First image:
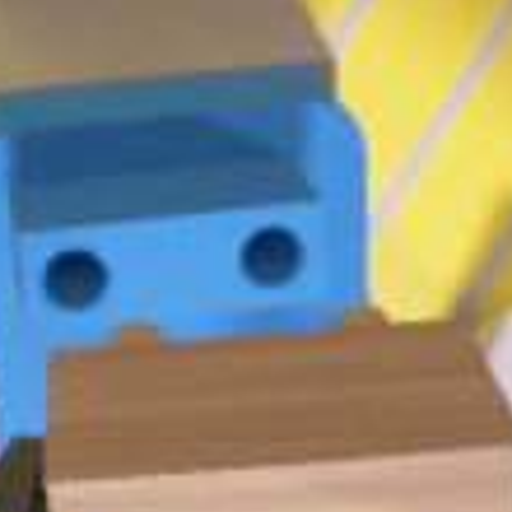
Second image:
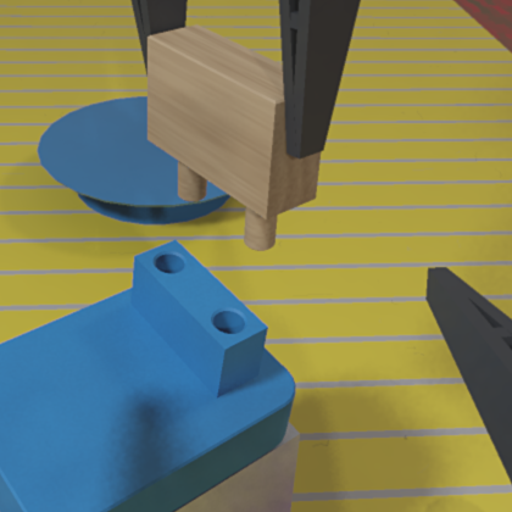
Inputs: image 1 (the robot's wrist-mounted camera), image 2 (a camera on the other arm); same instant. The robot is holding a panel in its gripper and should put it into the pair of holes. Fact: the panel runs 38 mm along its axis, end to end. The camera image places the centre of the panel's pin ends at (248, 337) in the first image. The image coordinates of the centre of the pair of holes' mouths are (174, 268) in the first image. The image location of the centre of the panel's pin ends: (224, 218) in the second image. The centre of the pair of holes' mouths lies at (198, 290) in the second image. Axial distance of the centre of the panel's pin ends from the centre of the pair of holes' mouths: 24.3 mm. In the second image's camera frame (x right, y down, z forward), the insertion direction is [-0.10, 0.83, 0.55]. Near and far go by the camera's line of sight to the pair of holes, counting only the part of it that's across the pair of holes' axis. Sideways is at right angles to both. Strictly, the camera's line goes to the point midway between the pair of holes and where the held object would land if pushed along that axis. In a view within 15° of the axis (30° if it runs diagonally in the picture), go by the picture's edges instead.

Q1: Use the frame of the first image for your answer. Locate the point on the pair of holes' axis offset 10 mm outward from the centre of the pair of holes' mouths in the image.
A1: (189, 300)
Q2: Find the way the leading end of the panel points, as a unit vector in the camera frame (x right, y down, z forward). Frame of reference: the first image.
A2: [-0.11, -0.35, 0.93]
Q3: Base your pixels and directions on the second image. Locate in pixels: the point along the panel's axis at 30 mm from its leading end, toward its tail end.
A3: (230, 96)
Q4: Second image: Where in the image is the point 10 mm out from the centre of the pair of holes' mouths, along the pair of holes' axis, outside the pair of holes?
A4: (202, 258)
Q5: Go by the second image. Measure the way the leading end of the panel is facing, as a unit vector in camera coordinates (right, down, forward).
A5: [-0.03, 0.88, 0.48]
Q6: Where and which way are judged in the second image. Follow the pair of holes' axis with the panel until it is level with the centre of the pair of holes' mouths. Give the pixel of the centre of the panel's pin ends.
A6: (212, 297)
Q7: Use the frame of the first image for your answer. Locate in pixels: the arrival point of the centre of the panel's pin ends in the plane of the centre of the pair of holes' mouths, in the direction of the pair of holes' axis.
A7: (206, 253)
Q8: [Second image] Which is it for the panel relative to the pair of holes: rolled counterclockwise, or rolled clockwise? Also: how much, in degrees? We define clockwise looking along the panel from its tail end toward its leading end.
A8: 0 degrees
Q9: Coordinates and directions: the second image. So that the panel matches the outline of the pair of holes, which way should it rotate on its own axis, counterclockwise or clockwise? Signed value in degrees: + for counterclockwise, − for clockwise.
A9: 0
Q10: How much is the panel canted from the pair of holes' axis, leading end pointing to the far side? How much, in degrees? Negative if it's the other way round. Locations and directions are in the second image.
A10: -4
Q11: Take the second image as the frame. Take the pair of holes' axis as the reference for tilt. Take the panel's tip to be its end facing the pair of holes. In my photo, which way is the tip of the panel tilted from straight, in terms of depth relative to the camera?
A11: Toward the camera
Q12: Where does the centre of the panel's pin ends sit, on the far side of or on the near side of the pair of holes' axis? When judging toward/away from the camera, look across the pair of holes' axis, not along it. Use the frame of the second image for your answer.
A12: near side
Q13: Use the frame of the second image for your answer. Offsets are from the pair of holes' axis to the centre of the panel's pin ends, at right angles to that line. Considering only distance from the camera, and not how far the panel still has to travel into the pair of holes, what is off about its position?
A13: It is too close to the camera
